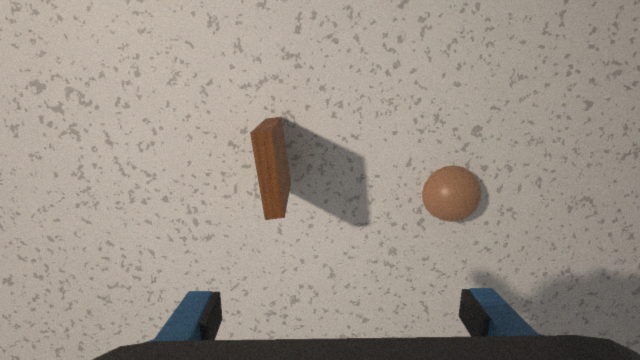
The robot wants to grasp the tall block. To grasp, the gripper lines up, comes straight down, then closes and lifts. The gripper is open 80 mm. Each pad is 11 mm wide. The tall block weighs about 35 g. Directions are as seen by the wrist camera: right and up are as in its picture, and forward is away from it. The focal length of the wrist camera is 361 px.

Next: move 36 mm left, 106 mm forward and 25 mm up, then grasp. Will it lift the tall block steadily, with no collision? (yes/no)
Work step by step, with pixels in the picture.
Open fingertips: [210, 206] and [337, 205]
Their height above the table: 83 mm
Way in: clear.
Between the pads: nothing. They close 4 mm short of it.
Answer: no
